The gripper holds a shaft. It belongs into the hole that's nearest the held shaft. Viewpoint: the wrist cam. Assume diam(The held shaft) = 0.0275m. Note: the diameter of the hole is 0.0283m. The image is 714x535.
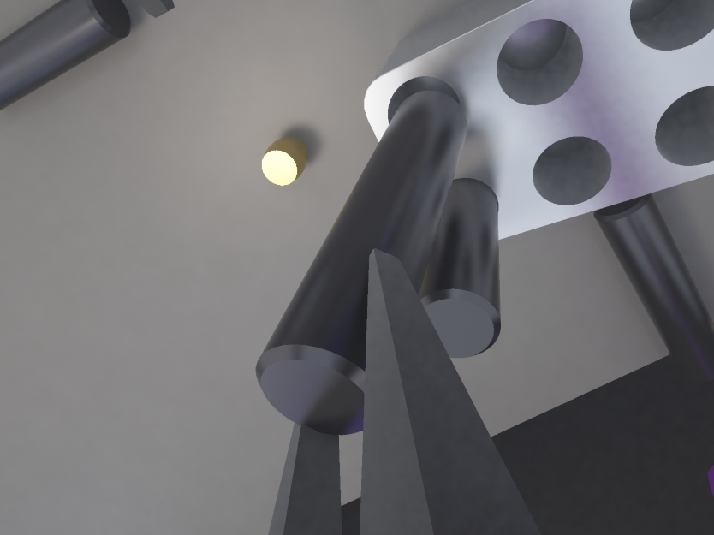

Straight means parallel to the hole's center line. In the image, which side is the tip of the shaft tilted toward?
Right
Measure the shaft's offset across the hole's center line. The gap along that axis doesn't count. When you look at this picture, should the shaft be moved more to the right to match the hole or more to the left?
left
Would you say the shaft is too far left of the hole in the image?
No
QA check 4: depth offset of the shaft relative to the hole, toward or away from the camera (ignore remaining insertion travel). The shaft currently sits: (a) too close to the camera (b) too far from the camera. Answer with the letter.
b
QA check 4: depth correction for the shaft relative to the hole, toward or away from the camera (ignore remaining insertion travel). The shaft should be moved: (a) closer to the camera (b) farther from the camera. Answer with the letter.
a
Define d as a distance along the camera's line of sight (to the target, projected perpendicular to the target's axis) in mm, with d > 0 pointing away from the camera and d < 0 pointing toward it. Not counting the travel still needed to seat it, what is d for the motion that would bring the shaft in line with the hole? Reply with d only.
-0.9
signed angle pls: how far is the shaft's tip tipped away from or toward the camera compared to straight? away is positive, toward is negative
-6°
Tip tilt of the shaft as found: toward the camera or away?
As found, the tip is tilted 6° toward the camera.
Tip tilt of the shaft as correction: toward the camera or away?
As correction, the tip should be tilted 6° away from the camera.
